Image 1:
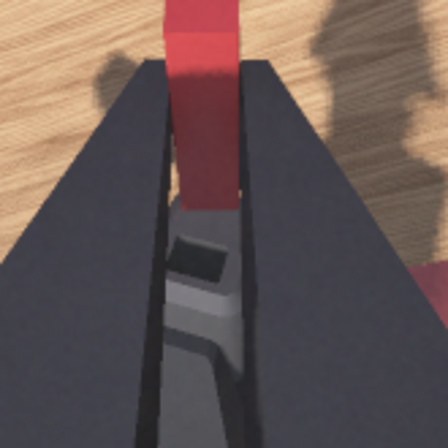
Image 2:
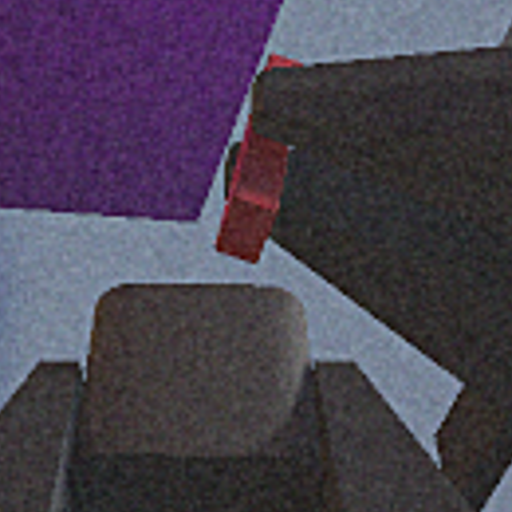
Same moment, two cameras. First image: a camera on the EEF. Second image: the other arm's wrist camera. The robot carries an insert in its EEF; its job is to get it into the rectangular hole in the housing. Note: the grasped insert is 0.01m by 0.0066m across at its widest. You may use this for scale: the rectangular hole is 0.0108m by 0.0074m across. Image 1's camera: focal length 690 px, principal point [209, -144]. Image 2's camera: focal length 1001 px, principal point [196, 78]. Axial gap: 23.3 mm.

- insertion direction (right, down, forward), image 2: [-0.02, 0.51, -0.86]
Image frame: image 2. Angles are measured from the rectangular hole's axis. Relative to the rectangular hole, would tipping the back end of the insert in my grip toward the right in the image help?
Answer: No
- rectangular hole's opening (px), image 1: [197, 258]
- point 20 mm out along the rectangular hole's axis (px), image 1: [192, 189]
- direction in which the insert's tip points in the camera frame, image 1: [0.02, 0.80, 0.60]
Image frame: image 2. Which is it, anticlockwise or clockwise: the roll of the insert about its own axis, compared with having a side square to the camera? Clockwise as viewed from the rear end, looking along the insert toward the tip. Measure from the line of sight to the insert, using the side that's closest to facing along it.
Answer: anticlockwise
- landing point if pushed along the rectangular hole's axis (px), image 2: [249, 355]
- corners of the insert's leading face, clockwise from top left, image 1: [181, 172], [238, 172], [239, 209], [180, 210]
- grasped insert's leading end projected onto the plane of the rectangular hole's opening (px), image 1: [214, 271]
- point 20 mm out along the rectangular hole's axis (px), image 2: [234, 224]
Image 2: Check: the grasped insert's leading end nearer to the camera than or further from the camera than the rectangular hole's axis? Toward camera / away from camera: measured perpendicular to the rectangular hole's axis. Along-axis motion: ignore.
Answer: further
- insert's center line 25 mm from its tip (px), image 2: [265, 141]
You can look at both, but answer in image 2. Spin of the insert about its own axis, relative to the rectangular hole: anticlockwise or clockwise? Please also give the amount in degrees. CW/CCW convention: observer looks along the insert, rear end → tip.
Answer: anticlockwise, 16 deg
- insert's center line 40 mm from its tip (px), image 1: [203, 44]
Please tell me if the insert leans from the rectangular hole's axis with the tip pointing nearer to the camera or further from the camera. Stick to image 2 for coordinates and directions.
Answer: nearer
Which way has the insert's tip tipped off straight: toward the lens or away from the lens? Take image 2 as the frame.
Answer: Toward the lens, by 4°.
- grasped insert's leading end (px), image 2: [245, 231]
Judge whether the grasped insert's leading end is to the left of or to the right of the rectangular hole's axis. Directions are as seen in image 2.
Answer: right
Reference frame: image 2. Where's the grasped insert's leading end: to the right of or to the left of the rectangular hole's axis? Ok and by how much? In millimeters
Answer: right, 1 mm
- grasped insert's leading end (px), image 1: [209, 190]
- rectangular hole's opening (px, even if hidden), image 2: [236, 331]
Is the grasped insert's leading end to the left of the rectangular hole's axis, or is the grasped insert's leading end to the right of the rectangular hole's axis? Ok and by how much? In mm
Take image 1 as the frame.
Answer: right, 3 mm
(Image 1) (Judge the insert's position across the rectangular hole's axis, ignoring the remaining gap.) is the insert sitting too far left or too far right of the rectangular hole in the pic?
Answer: too far right
